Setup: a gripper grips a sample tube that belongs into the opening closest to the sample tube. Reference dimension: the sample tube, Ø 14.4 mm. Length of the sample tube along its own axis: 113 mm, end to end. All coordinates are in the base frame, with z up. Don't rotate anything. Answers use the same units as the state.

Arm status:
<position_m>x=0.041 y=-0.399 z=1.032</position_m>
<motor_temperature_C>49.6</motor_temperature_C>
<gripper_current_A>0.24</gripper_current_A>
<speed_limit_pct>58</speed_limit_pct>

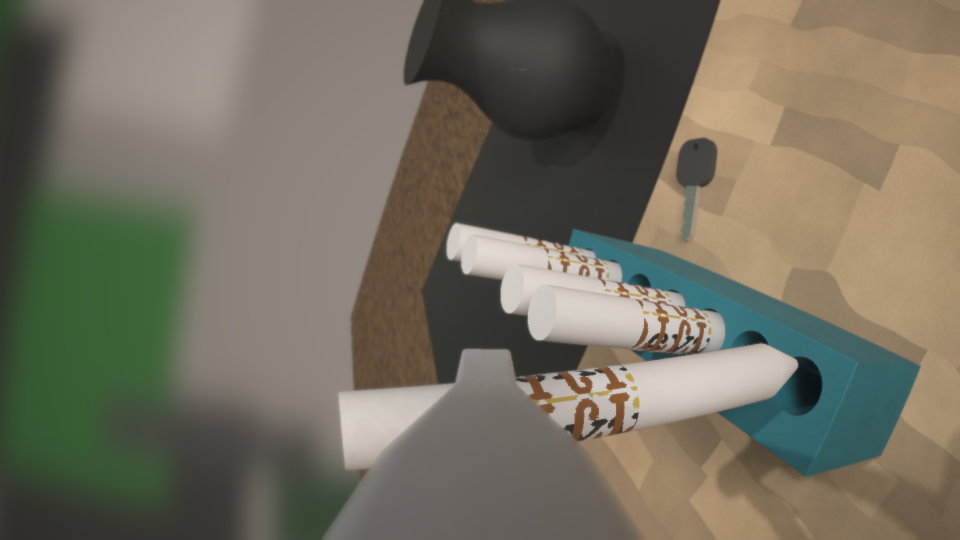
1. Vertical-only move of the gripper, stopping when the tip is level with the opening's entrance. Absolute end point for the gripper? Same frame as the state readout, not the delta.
x=0.041 y=-0.399 z=1.030

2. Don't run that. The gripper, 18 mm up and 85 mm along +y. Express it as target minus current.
x=0.000 y=0.085 z=0.018

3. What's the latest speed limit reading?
58%
